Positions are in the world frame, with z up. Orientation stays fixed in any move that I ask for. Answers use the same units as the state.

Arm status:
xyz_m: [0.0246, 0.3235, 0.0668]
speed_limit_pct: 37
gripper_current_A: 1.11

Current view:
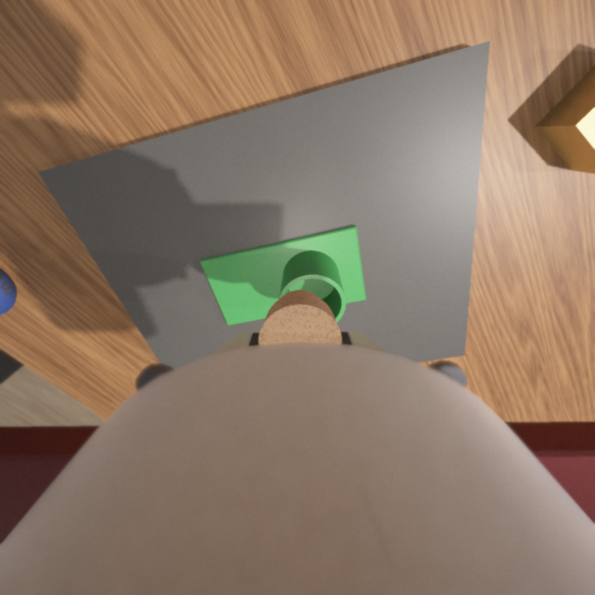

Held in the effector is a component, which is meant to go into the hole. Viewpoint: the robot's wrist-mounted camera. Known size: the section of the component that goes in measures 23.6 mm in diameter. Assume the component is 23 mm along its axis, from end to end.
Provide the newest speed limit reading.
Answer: 37%

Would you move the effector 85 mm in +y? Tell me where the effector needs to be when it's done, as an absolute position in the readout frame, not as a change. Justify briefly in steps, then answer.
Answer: Now at [0.0246, 0.3235, 0.0668]
Move by [0.0000, 0.0850, 0.0000]
x: 0.0246 + 0.0000 = 0.0246
y: 0.3235 + 0.0850 = 0.4085
z: 0.0668 + 0.0000 = 0.0668
Final answer: [0.0246, 0.4085, 0.0668]
